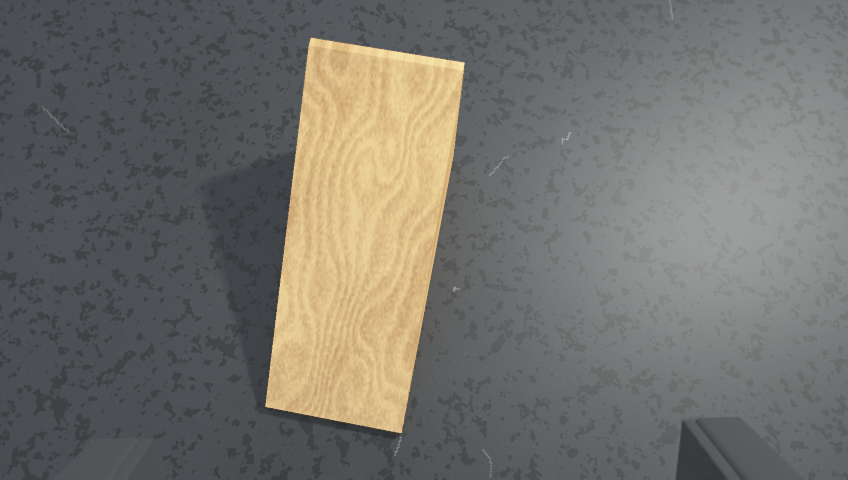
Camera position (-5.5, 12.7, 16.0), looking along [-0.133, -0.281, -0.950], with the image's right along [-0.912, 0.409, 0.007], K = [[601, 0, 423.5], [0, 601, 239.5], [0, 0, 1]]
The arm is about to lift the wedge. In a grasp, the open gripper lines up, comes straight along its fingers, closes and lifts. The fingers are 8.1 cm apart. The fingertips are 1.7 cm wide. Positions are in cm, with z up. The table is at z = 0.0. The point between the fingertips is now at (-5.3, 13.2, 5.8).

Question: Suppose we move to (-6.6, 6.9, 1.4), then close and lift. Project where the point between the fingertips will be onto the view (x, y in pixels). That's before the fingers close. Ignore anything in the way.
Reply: (365, 205)

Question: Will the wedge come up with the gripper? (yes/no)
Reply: yes
